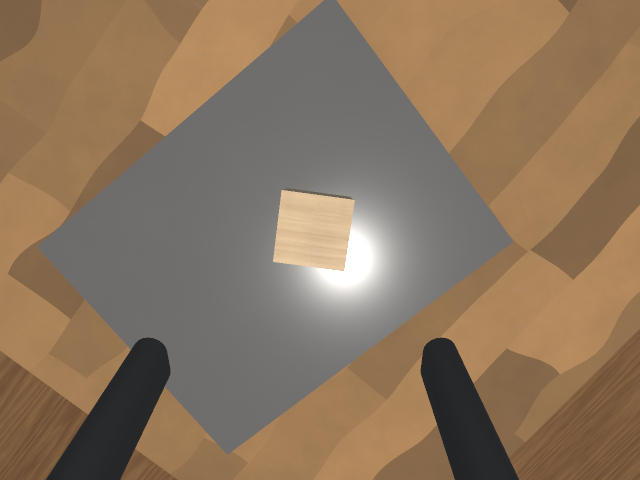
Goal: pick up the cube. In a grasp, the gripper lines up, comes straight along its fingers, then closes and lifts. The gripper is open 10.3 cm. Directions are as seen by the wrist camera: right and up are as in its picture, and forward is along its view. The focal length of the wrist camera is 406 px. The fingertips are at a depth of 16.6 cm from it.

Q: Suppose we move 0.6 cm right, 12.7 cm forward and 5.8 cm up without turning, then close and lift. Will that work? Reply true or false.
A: true
